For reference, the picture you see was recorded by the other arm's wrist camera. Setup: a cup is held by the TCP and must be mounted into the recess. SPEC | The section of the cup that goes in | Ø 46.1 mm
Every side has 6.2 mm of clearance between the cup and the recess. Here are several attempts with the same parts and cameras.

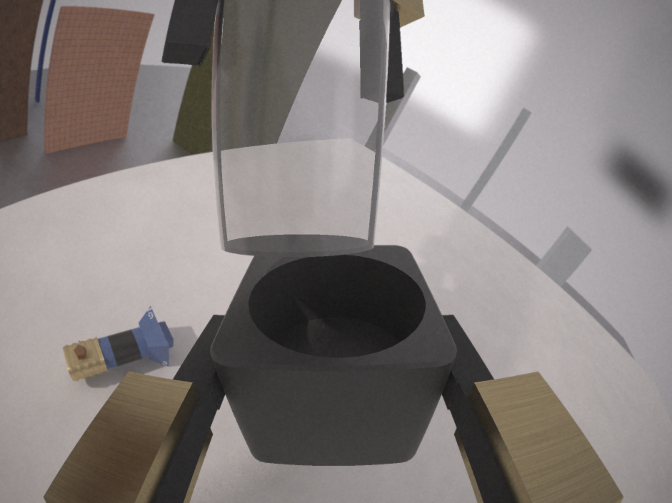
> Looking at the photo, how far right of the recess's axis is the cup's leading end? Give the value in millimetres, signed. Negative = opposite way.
-12.2
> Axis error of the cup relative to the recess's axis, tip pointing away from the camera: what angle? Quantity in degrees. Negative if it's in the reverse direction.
-17
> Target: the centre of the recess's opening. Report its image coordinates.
(337, 293)

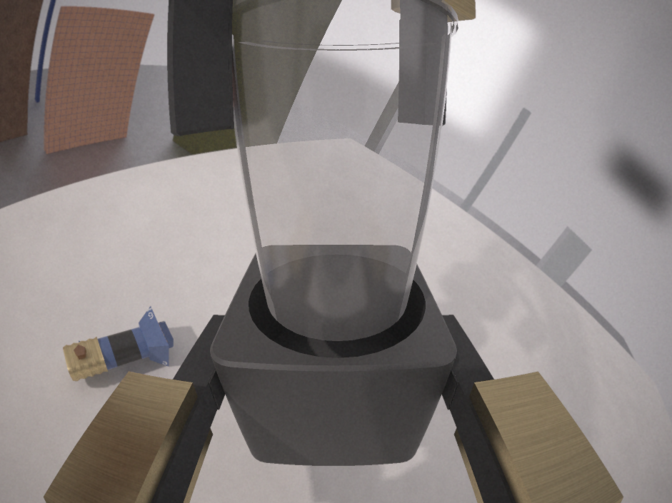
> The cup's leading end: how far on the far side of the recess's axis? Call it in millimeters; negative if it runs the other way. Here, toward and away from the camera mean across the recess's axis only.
0.0
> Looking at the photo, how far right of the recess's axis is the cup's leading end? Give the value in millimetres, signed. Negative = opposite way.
0.0
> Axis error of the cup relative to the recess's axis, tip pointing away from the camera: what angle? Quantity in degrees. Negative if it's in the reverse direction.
0
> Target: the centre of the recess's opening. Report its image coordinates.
(337, 293)
